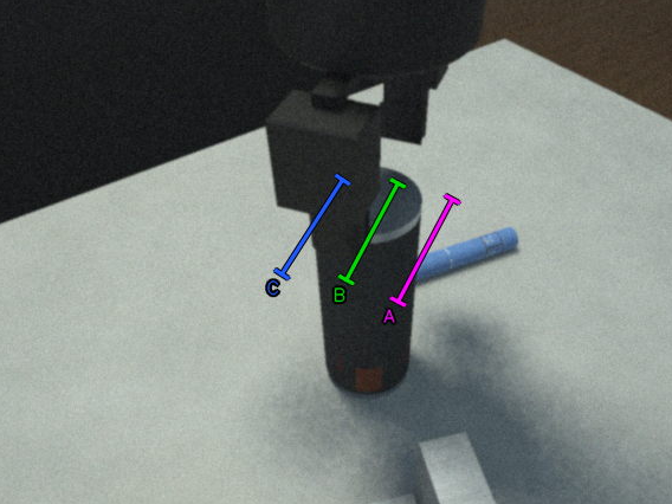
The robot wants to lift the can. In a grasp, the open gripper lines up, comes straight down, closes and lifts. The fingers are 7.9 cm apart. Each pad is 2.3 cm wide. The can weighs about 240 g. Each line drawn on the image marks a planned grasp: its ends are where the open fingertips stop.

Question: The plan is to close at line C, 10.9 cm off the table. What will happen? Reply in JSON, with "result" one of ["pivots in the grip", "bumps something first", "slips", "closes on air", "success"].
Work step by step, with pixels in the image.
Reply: Open fingertips: (281, 274) and (342, 179)
Way in: clear.
The fingers overlap it by 2.5 cm from their tips.
They meet a corner or a slope.
That's too steep for friction to hold.
Answer: {"result": "slips"}
